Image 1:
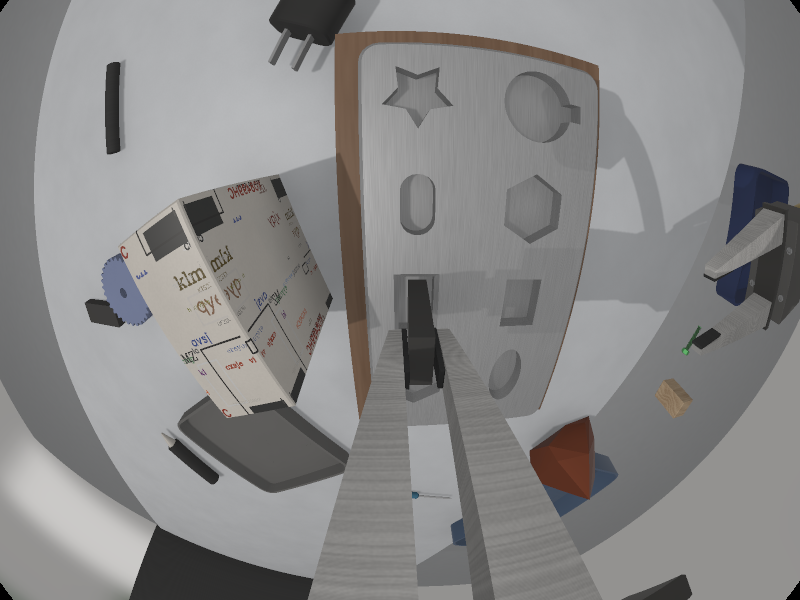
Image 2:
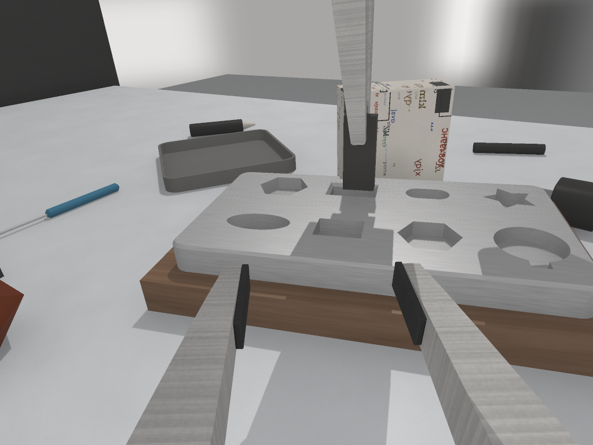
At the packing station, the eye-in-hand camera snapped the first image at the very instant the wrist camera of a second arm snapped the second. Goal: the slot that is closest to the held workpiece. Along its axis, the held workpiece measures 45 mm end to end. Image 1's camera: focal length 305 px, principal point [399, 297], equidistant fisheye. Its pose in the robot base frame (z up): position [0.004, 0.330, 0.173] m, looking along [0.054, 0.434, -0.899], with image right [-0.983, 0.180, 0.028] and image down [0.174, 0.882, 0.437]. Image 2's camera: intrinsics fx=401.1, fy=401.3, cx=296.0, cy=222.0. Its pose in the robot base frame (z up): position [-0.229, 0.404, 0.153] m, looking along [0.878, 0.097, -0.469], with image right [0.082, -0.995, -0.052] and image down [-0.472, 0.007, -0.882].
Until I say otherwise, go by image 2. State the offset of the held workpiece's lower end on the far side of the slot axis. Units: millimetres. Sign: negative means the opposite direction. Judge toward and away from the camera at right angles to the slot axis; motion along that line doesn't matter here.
-0.5
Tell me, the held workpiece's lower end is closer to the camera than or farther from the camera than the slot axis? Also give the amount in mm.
Closer, 0.5 mm
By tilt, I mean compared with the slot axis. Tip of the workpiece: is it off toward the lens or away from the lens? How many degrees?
Toward the lens, 3°
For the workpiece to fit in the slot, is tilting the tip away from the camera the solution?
Yes
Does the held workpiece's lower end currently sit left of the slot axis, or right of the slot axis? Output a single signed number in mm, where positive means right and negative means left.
3.9
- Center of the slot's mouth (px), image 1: [416, 305]
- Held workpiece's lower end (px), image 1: [416, 299]
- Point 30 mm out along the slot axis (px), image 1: [422, 344]
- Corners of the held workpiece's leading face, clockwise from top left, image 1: [407, 279], [426, 279], [424, 317], [407, 317]
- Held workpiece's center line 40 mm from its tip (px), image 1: [420, 353]
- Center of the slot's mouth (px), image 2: [352, 189]
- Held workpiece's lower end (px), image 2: [358, 188]
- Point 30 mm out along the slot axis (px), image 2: [353, 142]
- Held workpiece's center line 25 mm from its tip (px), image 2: [359, 148]
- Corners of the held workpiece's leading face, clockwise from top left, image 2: [344, 184], [374, 186], [373, 191], [342, 189]
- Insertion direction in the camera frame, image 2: [0.05, 0.88, 0.47]
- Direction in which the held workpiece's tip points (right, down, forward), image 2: [0.04, 0.90, 0.43]
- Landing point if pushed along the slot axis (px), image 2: [358, 189]
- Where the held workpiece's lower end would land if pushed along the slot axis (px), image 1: [416, 297]
